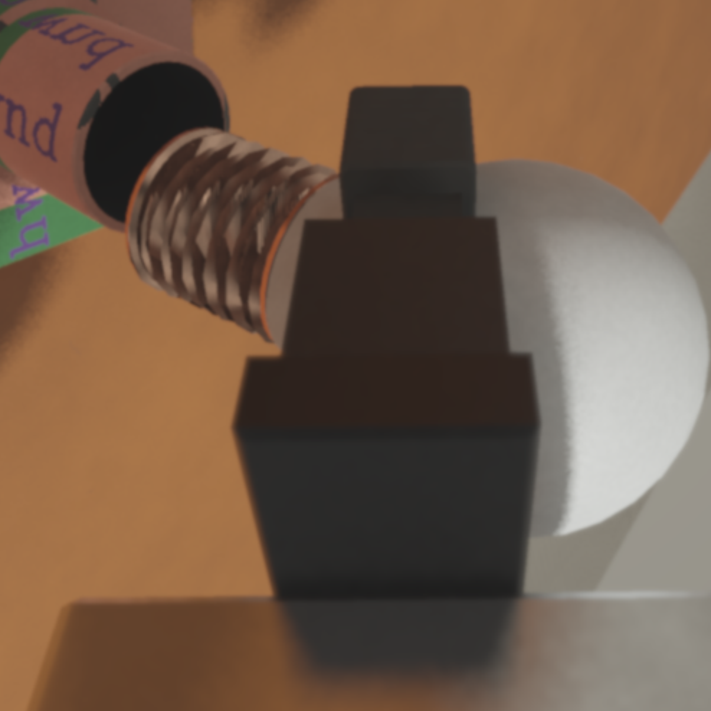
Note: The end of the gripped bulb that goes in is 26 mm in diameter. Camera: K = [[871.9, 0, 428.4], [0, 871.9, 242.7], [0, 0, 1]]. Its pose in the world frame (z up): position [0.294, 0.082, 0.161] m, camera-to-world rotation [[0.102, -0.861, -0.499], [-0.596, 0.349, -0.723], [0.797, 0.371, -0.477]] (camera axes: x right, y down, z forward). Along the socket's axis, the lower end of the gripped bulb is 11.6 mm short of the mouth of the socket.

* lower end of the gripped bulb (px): (187, 207)
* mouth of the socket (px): (159, 145)
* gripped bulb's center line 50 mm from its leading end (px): (482, 330)
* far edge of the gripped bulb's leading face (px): (230, 228)
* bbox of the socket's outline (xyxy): [83, 61, 224, 225]
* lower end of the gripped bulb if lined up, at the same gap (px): (209, 170)
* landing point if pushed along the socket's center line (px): (137, 181)
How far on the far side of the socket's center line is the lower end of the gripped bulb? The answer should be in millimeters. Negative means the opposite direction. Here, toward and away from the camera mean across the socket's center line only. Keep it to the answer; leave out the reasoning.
-0.4
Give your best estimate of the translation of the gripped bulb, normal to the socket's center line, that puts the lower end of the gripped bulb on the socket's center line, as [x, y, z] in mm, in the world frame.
[4.8, -4.3, 0.0]
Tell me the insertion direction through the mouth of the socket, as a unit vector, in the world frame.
[0.00, 0.00, -1.00]
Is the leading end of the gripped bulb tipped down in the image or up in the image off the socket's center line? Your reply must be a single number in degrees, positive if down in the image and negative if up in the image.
+4
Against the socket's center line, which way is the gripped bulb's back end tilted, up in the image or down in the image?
up
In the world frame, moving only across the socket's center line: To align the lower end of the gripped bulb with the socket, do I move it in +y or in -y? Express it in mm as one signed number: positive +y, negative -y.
-4.3
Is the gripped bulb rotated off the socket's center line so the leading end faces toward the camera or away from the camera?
toward
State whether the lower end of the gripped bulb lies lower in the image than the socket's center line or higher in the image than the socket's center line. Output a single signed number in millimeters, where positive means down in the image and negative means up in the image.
+6.4
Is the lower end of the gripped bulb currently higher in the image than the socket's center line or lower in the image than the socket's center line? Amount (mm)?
lower, 6.4 mm
